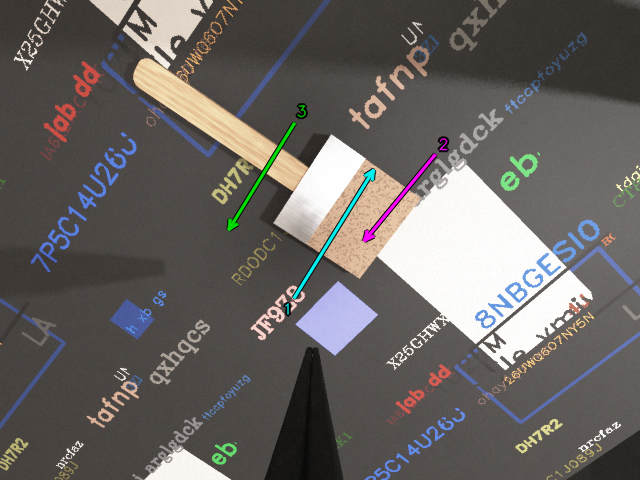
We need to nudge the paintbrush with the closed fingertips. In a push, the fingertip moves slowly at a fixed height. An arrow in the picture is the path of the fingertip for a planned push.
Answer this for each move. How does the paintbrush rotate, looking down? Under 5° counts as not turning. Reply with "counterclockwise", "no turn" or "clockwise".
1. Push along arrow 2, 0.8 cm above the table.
clockwise
